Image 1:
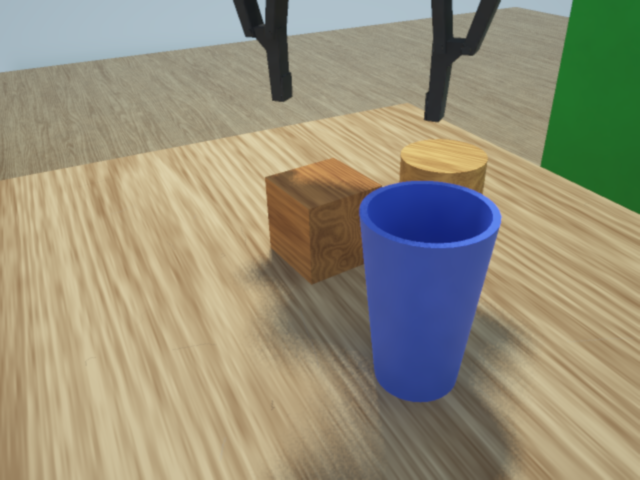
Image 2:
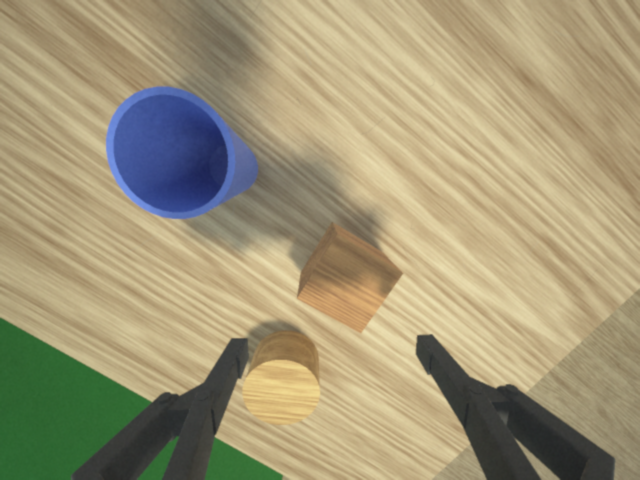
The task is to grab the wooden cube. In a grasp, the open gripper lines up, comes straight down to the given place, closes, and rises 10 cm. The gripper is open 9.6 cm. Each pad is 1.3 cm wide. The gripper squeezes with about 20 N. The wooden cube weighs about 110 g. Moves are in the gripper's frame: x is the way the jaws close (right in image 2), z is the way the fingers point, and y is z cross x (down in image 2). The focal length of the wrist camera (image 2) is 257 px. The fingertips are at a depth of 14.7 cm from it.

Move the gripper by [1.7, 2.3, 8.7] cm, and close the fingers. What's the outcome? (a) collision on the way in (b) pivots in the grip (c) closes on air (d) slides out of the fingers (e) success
d

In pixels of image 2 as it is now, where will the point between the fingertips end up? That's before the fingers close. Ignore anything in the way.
[343, 308]
